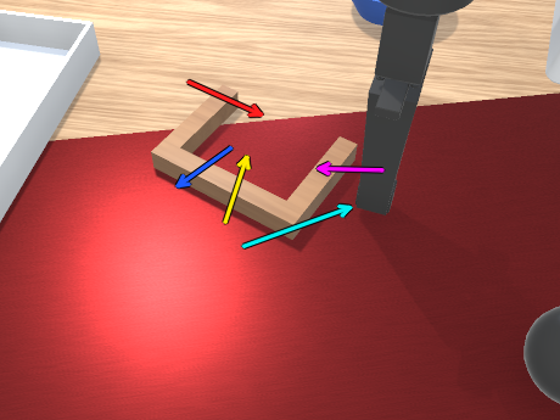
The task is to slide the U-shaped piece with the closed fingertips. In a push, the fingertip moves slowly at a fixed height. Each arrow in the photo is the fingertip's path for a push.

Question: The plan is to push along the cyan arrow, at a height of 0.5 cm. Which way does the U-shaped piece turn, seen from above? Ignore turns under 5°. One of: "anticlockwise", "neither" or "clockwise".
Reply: anticlockwise
